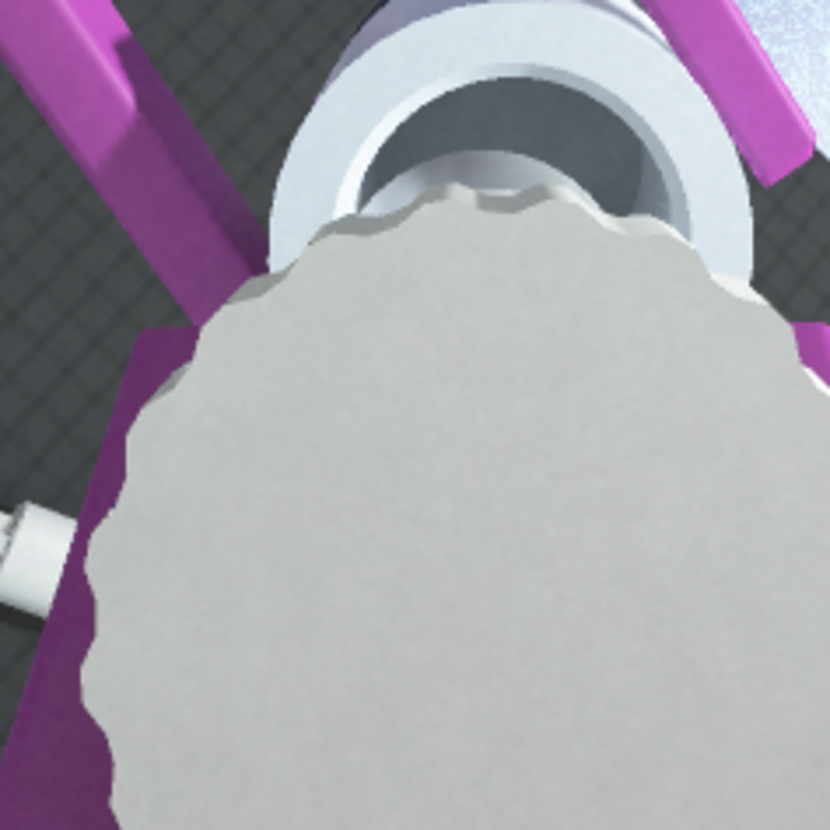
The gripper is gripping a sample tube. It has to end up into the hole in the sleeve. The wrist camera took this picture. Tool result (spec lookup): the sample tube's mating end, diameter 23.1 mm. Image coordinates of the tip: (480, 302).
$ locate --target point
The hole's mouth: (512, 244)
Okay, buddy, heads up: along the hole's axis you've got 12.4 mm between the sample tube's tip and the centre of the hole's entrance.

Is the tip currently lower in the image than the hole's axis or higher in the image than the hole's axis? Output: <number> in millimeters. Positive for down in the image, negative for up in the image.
1.9
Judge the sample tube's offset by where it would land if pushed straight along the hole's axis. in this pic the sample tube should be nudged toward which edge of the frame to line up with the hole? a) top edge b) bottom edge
a
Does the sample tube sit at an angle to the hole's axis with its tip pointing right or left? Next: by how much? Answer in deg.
1 deg left
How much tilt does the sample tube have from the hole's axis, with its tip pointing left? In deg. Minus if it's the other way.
1
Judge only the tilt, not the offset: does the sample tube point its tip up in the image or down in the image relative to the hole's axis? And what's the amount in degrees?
6 deg down
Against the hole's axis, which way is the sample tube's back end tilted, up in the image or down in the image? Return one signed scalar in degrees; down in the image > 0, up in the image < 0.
-6
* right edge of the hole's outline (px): (676, 242)
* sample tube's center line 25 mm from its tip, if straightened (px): (478, 391)
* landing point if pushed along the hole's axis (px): (481, 267)
